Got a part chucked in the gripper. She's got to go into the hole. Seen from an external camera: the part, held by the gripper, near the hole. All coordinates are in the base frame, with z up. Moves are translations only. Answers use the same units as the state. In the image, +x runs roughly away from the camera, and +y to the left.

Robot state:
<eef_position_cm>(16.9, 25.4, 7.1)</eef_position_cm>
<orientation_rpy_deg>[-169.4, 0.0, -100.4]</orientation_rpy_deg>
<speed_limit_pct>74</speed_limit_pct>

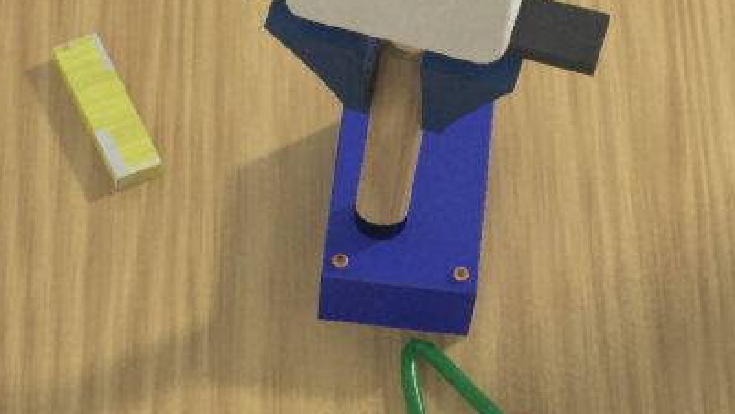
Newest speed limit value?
74%
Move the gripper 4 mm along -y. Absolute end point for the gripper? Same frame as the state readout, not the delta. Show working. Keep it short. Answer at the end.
Now at (16.9, 25.4, 7.1)
Move by (0.0, -0.4, 0.0)
x: 16.9 + 0.0 = 16.9
y: 25.4 - 0.4 = 25.0
z: 7.1 + 0.0 = 7.1
Answer: (16.9, 25.0, 7.1)
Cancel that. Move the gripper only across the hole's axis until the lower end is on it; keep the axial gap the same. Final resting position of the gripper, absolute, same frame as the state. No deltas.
(16.9, 25.4, 7.1)
